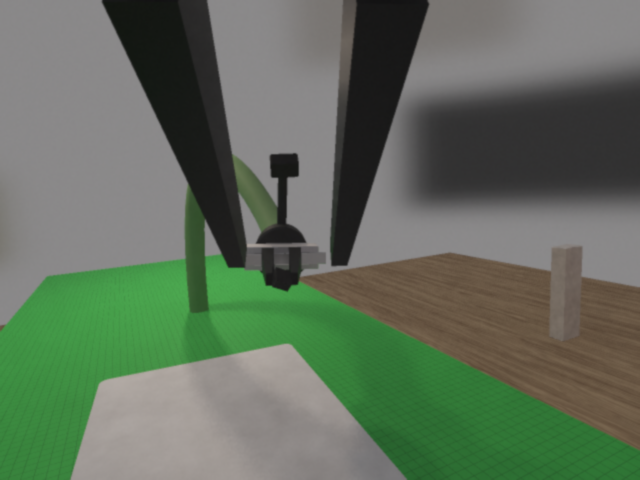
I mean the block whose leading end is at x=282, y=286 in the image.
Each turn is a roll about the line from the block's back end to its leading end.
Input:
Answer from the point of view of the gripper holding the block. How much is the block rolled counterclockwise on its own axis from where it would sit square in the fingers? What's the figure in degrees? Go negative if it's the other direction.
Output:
25

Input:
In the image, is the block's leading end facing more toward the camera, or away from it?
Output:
toward

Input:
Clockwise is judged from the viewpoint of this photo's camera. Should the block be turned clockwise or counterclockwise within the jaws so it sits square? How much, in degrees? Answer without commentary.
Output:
counterclockwise, 25 degrees

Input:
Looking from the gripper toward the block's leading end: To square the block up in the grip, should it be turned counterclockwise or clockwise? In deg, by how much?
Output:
clockwise, 25 degrees
